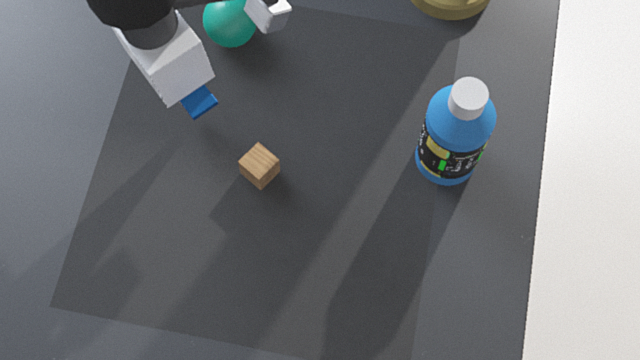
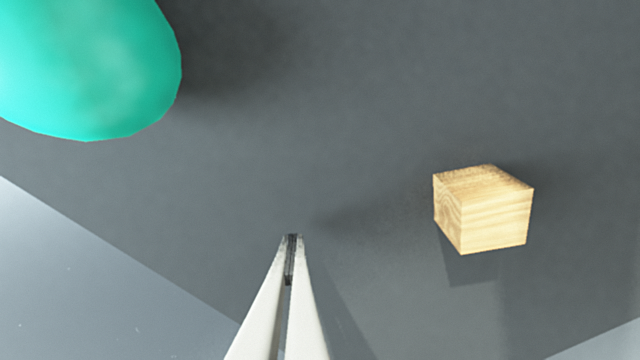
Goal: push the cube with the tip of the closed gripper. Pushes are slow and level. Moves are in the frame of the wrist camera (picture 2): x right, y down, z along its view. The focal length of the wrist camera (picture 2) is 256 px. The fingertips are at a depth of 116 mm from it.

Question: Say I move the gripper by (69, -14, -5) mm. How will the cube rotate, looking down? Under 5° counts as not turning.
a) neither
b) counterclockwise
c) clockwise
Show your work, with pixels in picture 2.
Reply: The push goes from (293, 238) to (451, 209).
In picture 2, it goes mostly right.
The center of mass is at (476, 206).
The push's line passes through the center of mass.
Pushing right, through the center of mass, slides it with almost no turn.
Answer: a
